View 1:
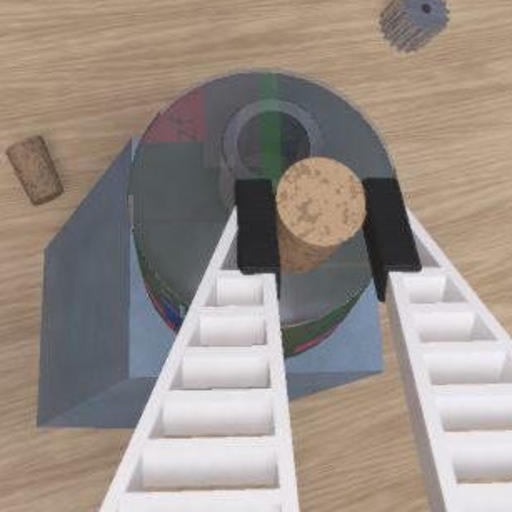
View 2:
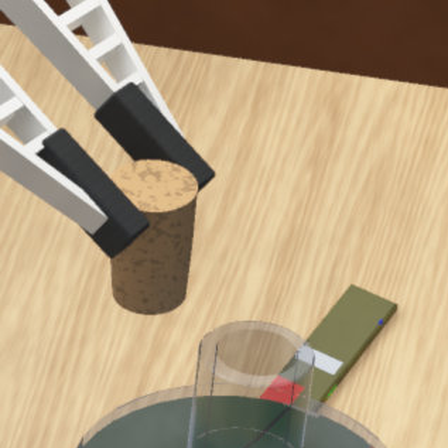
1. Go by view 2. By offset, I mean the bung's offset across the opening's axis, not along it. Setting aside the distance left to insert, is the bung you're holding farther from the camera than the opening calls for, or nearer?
Farther
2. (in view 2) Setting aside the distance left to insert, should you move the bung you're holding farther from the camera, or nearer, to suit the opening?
Nearer
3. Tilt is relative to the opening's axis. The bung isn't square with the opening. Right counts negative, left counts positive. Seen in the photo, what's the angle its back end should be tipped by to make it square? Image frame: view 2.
-3°
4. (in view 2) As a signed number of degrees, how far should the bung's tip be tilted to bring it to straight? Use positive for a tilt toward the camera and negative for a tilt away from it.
+5°
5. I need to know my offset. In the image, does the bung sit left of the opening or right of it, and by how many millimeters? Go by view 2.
Left of it, 20.7 mm
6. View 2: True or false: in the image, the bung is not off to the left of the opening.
False
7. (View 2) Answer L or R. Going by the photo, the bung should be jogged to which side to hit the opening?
R
